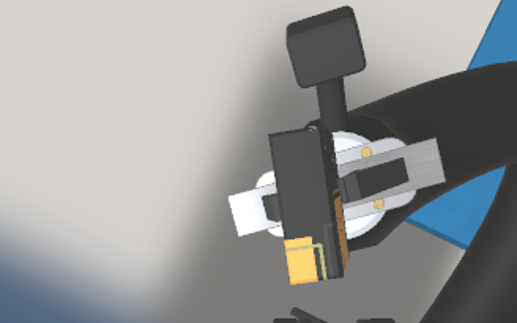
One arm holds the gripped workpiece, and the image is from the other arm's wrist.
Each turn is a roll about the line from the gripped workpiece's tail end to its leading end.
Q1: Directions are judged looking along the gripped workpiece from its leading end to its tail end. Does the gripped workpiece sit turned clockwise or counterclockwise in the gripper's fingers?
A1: Clockwise
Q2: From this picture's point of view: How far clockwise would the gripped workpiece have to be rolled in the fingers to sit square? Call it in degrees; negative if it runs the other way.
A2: -6
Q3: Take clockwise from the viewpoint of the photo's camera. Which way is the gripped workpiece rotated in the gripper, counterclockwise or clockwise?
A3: Clockwise
